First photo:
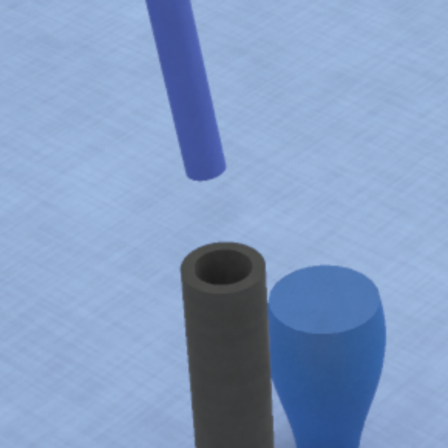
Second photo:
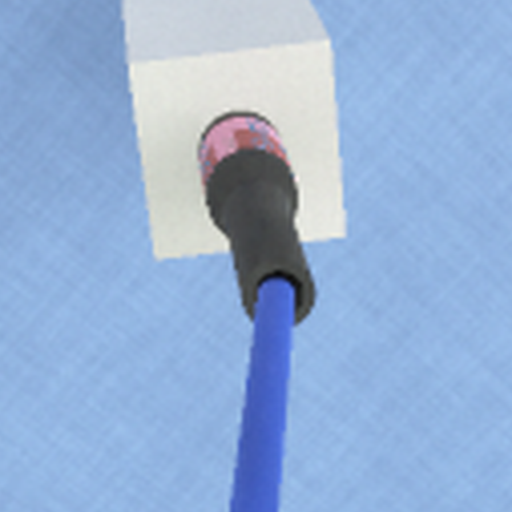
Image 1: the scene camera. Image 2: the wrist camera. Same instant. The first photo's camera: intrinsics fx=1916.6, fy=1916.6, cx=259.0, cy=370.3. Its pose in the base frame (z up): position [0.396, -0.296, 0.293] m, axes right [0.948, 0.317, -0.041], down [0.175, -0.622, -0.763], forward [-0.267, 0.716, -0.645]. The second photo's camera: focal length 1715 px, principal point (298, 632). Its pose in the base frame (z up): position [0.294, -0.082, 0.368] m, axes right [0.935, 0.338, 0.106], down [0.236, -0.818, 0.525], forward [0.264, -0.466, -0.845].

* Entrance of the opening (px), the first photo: (223, 267)
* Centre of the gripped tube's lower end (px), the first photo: (205, 169)
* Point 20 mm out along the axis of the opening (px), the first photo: (212, 105)
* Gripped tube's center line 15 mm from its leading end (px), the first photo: (177, 42)
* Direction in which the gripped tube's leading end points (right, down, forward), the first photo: [0.17, 0.77, 0.62]
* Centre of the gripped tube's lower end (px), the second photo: (276, 297)
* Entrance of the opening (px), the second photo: (278, 295)
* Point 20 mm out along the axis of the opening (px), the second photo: (296, 360)
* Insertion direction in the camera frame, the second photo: [-0.11, -0.52, 0.84]
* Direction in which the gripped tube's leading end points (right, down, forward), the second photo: [0.02, -0.50, 0.86]
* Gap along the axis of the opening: 10.1 mm
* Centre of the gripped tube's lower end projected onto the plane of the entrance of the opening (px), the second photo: (268, 267)
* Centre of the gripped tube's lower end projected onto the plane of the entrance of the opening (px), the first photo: (211, 247)

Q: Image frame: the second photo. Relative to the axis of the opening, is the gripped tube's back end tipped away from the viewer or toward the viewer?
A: Toward

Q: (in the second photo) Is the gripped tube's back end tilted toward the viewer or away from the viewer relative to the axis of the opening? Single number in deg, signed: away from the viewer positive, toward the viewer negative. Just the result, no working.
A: -3

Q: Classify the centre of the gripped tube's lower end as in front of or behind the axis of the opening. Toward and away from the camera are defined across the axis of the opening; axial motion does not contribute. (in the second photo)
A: In front

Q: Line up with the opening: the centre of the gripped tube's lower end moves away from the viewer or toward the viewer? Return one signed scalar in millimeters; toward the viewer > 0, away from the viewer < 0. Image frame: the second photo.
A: -3.7

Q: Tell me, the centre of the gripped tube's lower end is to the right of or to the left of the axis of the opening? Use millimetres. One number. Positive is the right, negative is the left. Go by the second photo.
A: -0.3

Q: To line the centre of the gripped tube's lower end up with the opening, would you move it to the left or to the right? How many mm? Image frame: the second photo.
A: Right, 0.3 mm

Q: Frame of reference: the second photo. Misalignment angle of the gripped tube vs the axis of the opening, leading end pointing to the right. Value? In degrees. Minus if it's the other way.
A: 7
